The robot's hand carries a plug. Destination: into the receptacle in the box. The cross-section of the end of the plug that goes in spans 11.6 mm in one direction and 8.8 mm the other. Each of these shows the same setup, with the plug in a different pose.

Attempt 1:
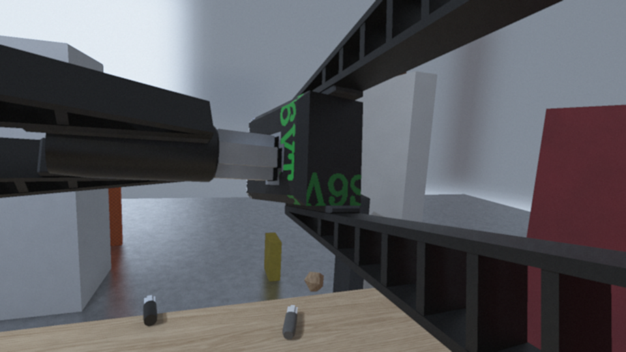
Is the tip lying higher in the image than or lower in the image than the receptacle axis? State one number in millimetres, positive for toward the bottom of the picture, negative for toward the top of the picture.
0.0

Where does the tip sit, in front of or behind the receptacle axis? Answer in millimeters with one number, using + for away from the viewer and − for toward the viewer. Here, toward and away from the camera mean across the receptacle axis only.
-0.1

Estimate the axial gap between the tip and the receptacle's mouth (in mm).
1.2 mm

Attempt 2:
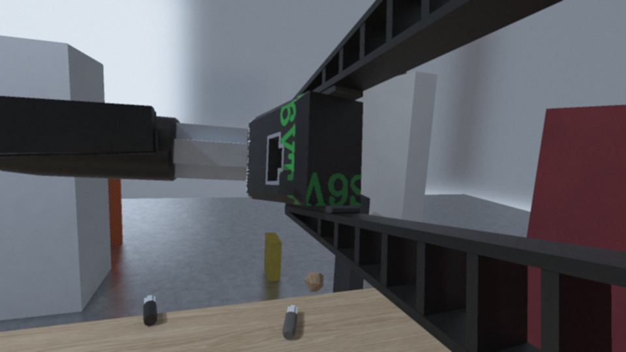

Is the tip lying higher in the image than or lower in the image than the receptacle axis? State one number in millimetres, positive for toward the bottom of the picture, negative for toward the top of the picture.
-0.7

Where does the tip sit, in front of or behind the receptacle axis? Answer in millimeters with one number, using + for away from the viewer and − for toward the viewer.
-8.0

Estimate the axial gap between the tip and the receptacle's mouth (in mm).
10.2 mm

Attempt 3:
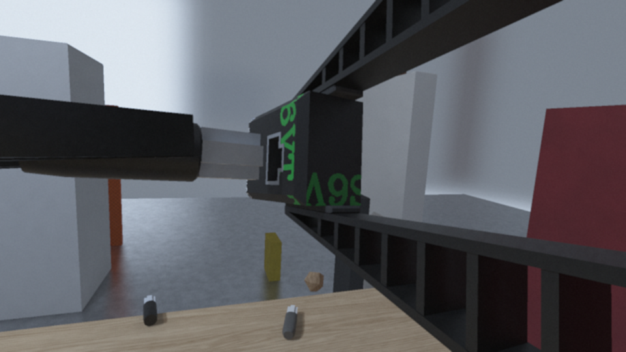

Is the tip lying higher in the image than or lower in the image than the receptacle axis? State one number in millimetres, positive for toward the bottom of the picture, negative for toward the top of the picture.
0.0

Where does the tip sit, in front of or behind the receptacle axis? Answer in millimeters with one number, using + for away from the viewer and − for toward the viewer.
0.0

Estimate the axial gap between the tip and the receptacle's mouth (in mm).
4.9 mm

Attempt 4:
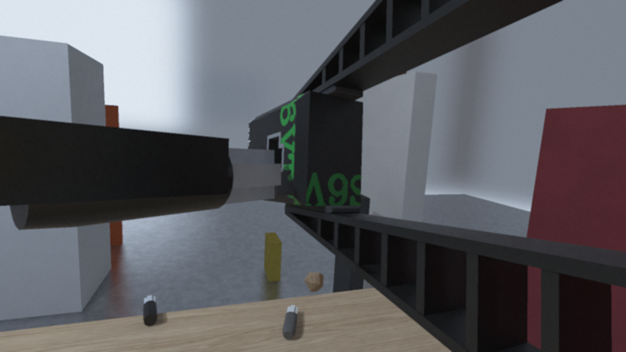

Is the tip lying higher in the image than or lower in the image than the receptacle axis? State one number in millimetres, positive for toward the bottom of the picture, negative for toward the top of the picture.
4.0

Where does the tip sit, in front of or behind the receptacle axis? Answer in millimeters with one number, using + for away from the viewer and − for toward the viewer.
-6.1

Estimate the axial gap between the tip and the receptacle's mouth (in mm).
4.4 mm

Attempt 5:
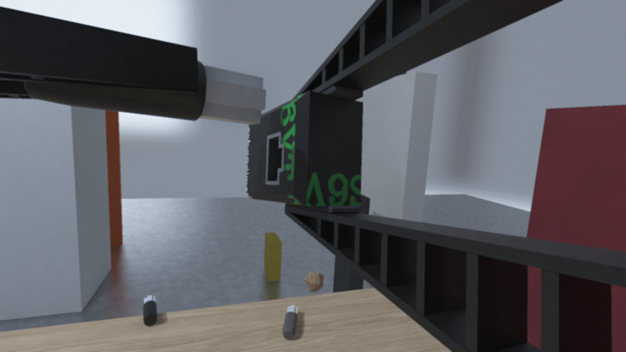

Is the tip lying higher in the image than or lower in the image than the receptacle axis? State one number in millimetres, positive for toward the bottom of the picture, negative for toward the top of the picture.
-14.5

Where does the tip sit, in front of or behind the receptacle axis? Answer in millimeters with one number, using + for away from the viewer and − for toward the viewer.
3.4

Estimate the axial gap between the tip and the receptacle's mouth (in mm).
4.9 mm

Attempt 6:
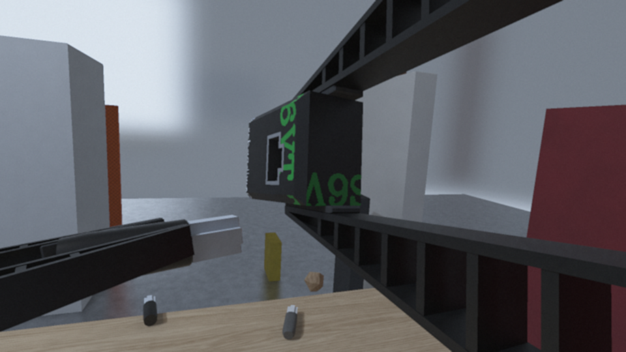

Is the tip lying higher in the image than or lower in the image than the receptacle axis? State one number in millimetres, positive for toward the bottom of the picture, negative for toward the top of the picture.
22.0

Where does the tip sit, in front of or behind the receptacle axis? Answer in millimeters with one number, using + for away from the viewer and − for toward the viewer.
23.7

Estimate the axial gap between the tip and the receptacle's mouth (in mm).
1.7 mm
